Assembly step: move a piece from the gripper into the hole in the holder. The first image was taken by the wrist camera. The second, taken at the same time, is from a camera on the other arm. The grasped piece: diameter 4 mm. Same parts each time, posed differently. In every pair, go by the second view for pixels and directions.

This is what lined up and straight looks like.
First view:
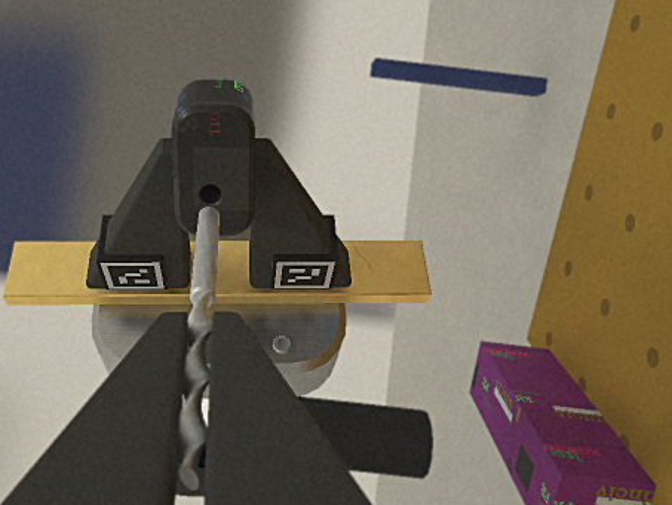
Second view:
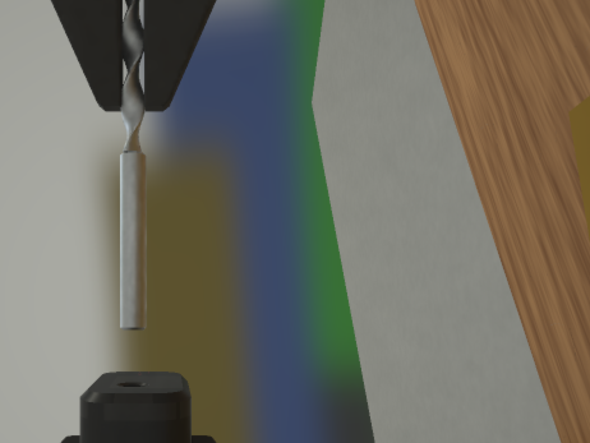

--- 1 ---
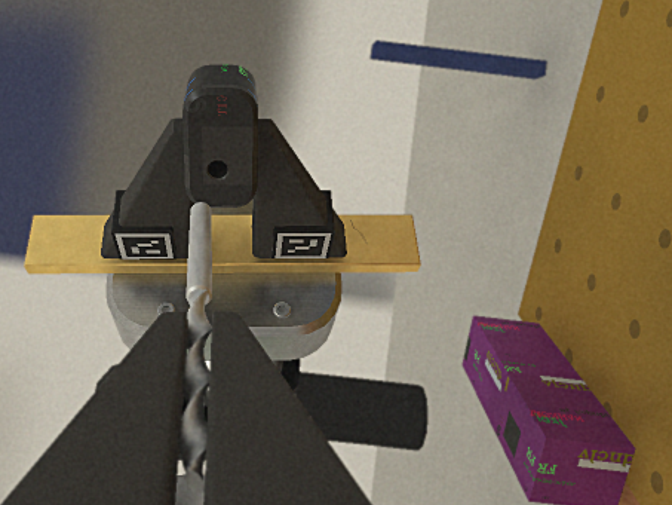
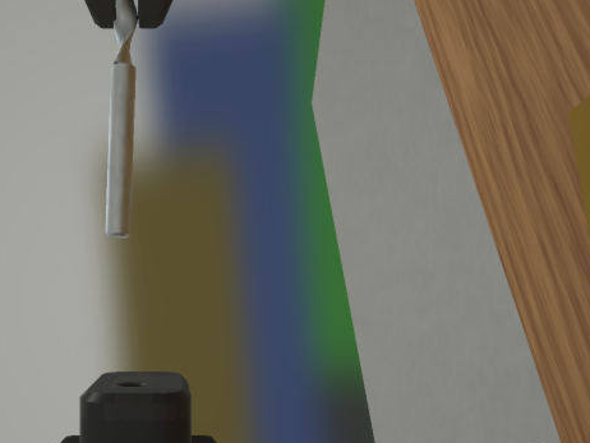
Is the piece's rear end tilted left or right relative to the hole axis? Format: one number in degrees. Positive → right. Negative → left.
2.0
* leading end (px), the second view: (117, 236)
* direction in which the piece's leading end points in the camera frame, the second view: [-0.03, 1.00, -0.01]

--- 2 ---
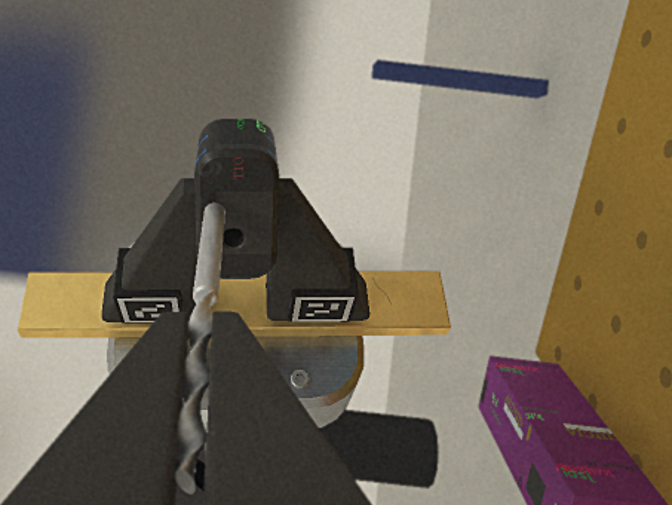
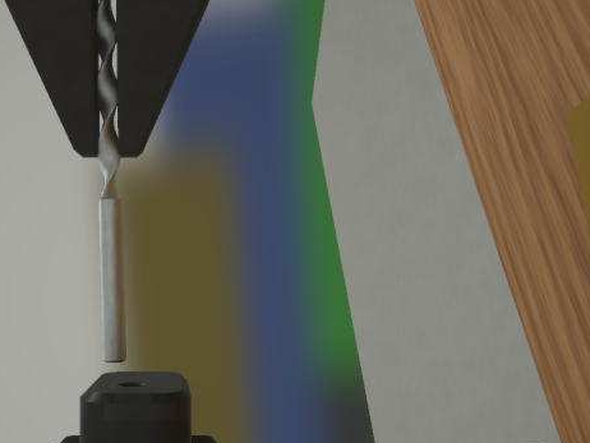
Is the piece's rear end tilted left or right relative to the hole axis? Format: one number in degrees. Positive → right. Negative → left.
-1.5
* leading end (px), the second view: (114, 361)
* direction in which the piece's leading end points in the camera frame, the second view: [0.02, 1.00, 0.02]

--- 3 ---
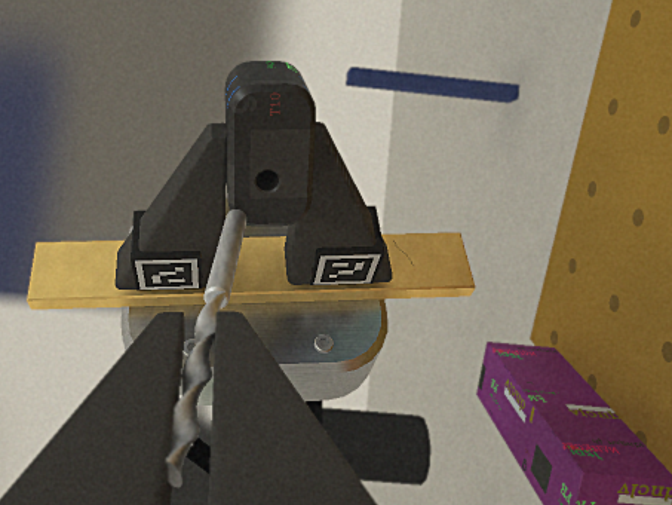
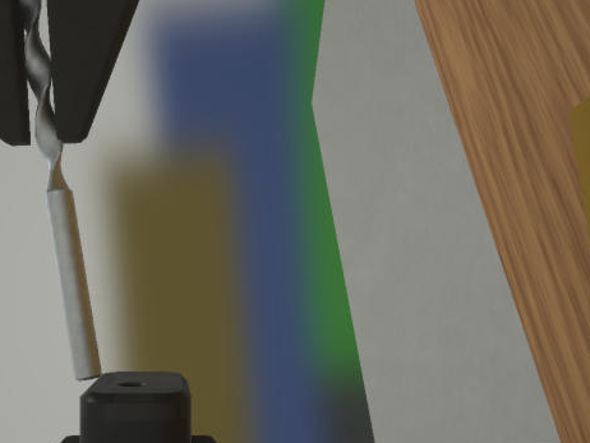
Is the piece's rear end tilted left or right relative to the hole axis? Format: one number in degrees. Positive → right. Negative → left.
-9.1
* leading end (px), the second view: (88, 378)
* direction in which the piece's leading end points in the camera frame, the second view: [0.16, 0.99, 0.00]

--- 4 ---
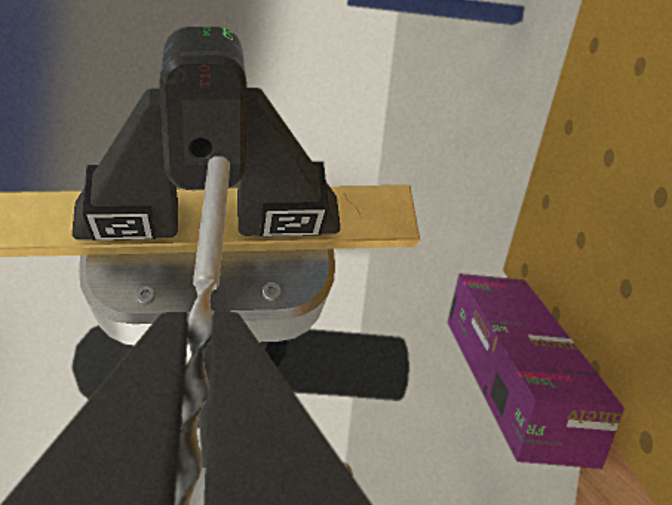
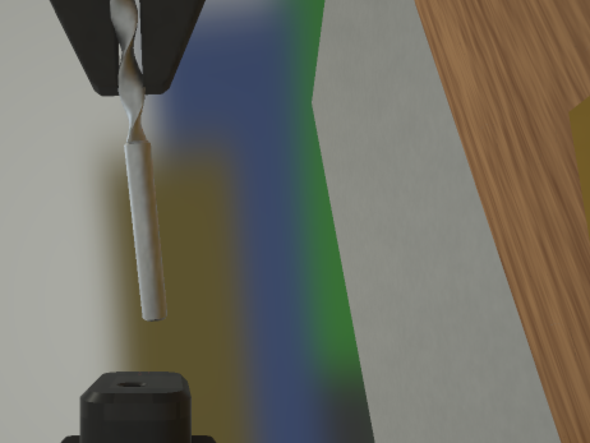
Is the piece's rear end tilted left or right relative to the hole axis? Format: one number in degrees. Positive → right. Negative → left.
-5.9
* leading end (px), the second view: (155, 318)
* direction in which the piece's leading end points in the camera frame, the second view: [0.09, 0.97, 0.23]
